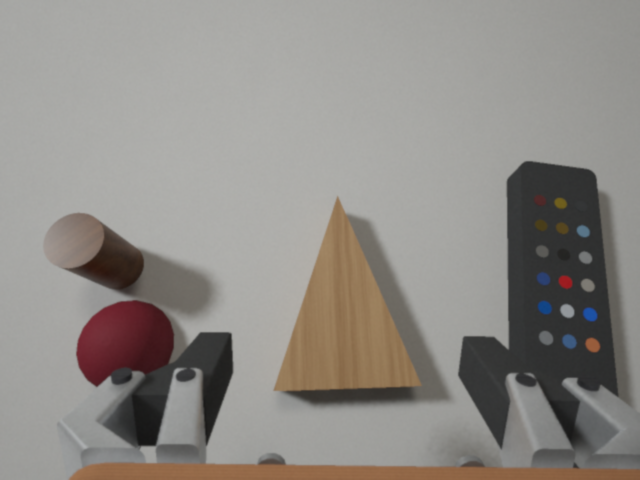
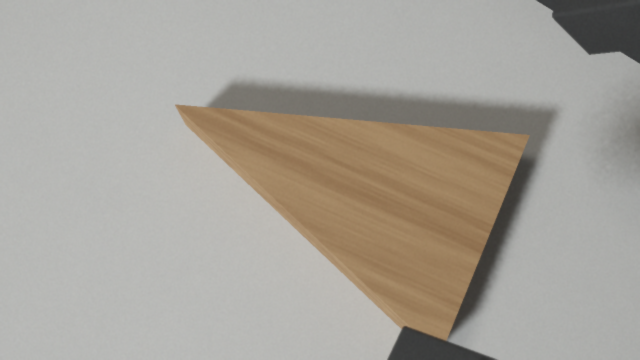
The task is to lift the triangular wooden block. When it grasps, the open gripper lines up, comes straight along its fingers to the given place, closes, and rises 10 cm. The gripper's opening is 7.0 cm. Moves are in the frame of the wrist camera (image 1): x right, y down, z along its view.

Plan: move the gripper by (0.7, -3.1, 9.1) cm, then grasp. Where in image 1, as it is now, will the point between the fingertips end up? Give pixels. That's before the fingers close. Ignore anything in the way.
(347, 247)

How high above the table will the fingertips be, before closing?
2.5 cm

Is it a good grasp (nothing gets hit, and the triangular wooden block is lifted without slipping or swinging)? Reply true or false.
false

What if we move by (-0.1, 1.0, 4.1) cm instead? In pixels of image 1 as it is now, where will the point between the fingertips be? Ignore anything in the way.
(338, 348)

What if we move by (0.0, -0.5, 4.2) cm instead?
(338, 312)

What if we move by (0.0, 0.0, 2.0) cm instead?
(343, 338)

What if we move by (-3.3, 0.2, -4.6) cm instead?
(190, 436)
